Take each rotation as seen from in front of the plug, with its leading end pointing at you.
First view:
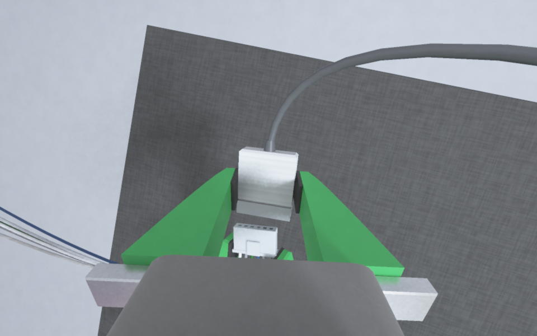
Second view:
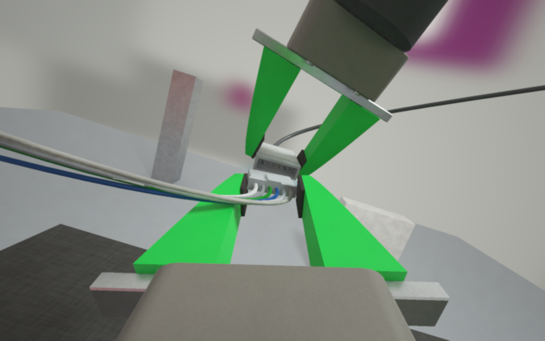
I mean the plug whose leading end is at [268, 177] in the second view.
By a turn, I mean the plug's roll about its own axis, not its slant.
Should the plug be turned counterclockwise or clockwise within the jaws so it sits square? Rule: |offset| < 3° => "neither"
Clockwise

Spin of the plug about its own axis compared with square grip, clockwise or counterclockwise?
Counterclockwise
